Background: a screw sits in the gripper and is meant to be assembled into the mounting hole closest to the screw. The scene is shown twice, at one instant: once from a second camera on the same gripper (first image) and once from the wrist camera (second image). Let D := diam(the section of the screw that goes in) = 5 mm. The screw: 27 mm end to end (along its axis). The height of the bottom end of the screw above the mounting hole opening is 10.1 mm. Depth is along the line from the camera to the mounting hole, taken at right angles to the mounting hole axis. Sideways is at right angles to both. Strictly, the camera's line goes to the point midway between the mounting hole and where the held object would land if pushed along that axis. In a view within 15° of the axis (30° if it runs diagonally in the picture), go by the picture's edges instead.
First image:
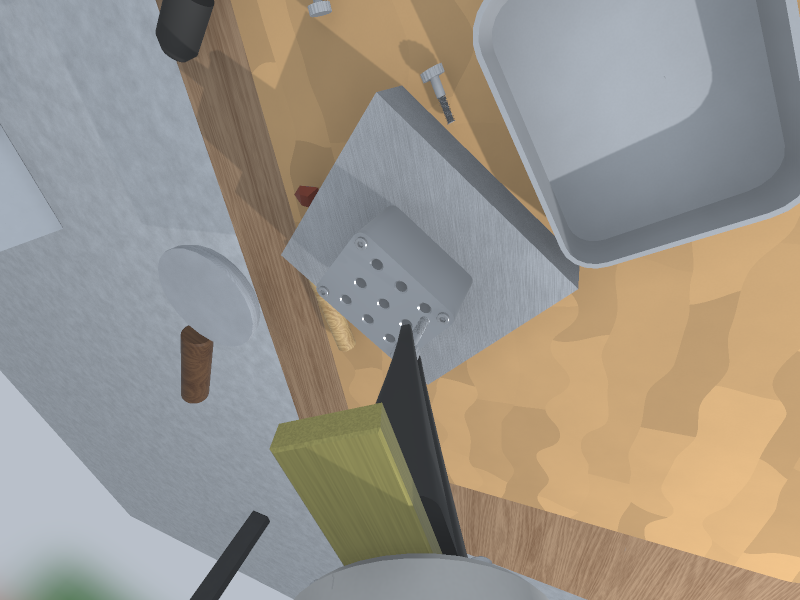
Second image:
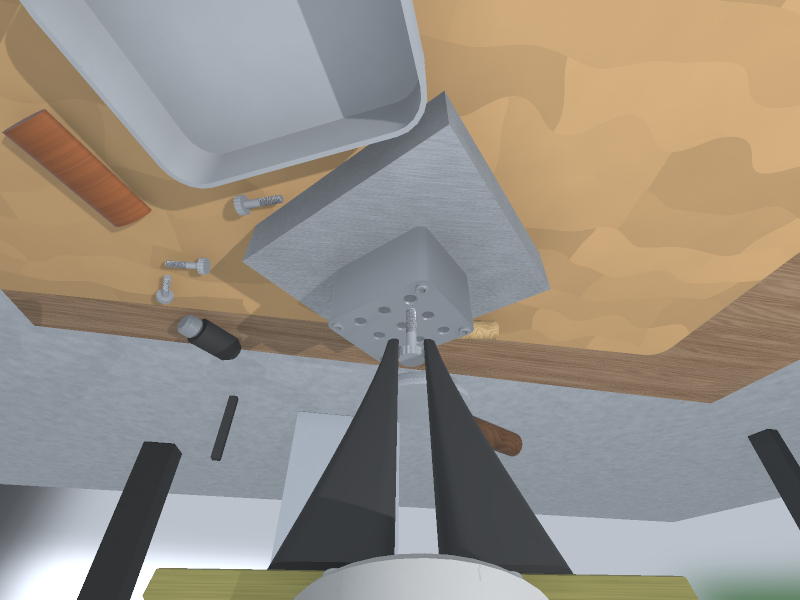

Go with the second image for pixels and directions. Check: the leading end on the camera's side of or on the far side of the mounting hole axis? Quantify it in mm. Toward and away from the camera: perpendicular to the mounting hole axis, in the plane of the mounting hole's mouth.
camera's side, 4 mm
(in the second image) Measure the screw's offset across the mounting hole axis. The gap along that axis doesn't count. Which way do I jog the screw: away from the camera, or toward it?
away
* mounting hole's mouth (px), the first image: (424, 309)
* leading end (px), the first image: (424, 320)
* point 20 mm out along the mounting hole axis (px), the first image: (410, 331)
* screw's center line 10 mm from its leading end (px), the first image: (417, 332)
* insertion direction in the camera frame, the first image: [0.38, -0.54, 0.75]
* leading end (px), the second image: (410, 310)
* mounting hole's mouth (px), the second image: (410, 299)
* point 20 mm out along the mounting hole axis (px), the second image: (410, 332)
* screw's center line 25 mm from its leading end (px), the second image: (411, 355)
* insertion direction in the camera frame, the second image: [0.01, -0.79, 0.62]
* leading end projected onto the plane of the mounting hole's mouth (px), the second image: (410, 294)
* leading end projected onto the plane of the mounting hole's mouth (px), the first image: (431, 309)
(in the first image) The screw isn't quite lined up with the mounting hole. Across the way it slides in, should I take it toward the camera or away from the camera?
away
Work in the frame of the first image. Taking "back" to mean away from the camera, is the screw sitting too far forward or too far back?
too far forward
